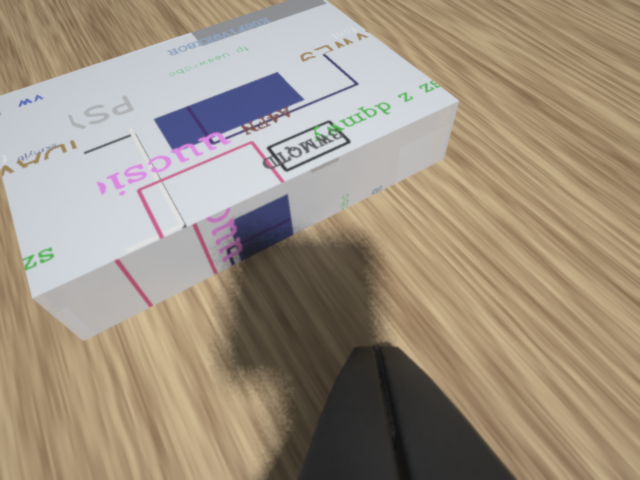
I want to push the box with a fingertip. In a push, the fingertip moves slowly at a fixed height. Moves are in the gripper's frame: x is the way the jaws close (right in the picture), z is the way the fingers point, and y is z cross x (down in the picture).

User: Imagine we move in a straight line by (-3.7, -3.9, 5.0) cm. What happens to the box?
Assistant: It slides along with almost no turn.

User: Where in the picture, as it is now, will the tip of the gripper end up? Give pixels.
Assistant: (255, 175)
